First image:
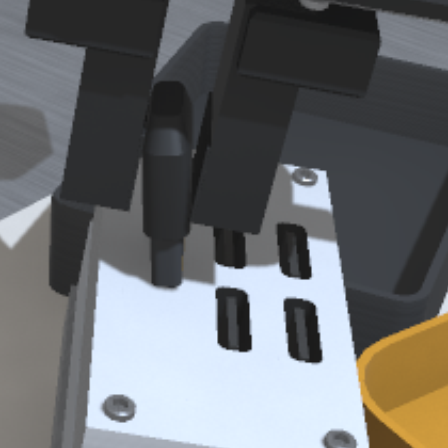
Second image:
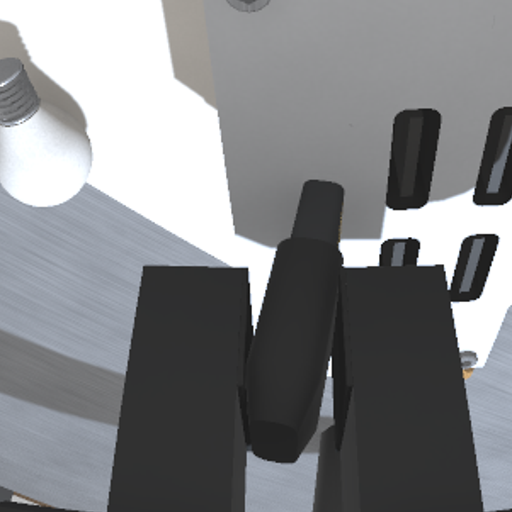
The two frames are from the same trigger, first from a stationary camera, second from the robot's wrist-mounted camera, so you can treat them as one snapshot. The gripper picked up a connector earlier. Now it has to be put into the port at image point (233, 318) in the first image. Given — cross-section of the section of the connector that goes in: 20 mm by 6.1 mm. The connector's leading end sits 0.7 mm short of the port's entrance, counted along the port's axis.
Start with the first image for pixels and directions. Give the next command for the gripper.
Swing the connector's tail end 11° right, pivoting on its tip. Shift the connector 15.2 mm right and 13.3 mm to the near side. Then slide it straight in.

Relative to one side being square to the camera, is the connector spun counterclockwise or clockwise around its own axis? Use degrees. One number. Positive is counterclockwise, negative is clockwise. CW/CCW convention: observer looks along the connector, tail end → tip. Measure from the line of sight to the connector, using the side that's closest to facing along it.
-2

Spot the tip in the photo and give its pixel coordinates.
(168, 259)

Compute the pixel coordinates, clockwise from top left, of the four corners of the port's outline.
(215, 284), (248, 290), (252, 353), (217, 348)

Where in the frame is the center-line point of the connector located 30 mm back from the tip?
(167, 129)

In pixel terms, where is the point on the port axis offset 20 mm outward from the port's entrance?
(256, 233)

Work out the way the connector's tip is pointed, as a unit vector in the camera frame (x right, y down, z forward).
[0.04, 0.83, 0.55]

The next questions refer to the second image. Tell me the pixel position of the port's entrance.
(396, 274)

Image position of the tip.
(321, 223)

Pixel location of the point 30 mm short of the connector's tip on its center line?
(284, 397)

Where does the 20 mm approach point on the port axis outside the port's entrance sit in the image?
(408, 376)

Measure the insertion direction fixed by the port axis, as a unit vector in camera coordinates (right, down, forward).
[0.00, -0.66, 0.76]

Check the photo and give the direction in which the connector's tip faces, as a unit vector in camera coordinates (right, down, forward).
[0.19, -0.65, 0.74]

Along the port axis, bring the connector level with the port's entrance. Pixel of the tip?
(321, 220)

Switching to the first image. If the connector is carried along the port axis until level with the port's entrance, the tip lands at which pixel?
(167, 262)

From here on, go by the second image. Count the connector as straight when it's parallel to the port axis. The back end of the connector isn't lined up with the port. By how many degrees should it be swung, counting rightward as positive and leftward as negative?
+11°

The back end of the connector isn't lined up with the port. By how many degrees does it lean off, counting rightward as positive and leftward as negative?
-11°
